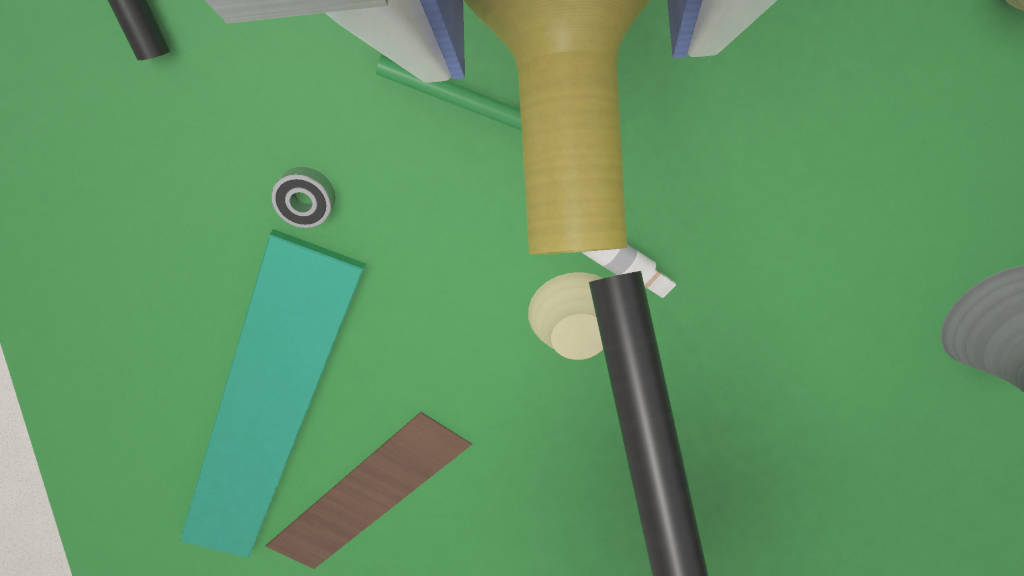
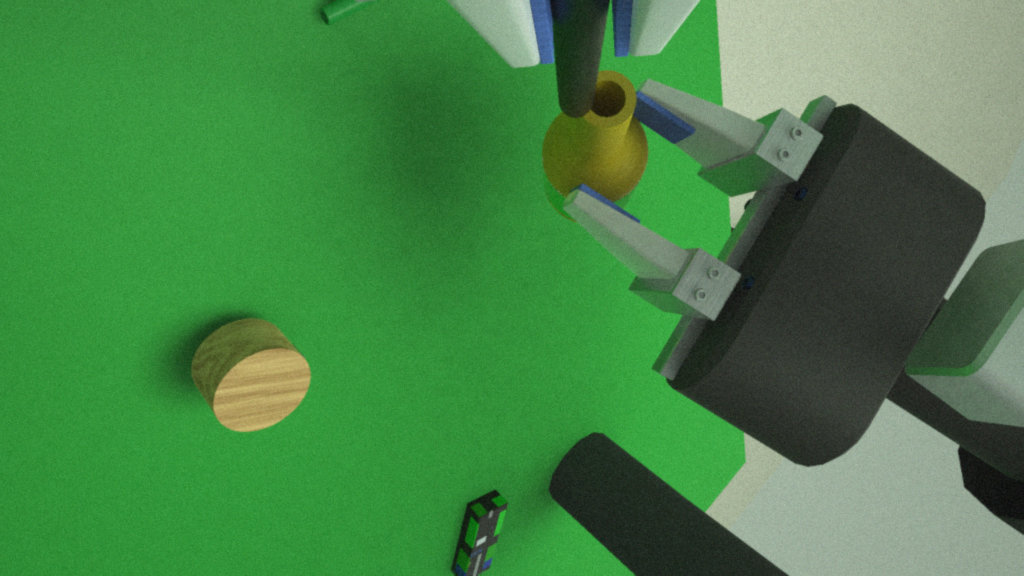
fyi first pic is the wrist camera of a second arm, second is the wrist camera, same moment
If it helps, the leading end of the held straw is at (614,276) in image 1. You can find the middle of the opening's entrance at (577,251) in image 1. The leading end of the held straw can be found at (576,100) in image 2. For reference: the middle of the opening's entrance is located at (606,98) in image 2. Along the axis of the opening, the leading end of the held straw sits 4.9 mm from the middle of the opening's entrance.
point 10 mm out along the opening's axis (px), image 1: (581,309)
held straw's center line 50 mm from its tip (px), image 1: (675,553)
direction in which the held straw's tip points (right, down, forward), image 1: [-0.21, -0.98, 0.04]
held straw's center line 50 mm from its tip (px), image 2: (578,44)
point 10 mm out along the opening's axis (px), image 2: (609,84)
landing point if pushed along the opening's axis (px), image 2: (575,106)
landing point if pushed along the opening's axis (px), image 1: (613,249)

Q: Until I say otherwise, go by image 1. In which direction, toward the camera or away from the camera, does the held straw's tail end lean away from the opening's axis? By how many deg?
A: toward, 3.1°

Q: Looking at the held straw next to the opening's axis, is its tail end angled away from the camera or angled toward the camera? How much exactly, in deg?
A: toward, 3.1°

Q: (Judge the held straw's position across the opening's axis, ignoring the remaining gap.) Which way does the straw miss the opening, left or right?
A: right

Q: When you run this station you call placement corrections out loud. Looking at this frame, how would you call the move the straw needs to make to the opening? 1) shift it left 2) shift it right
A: 1

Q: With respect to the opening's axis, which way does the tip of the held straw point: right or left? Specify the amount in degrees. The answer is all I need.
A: left, 8.9°

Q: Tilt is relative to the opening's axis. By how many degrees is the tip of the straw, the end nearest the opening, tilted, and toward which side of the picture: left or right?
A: 8.9° to the left

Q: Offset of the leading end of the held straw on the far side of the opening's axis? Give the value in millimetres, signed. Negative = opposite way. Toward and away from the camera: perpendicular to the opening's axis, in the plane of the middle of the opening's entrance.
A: 7

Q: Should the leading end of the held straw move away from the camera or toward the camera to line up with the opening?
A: toward

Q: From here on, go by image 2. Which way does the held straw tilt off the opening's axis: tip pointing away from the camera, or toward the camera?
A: away

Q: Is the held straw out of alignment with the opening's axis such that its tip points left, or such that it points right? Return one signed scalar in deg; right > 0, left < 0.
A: 0.2
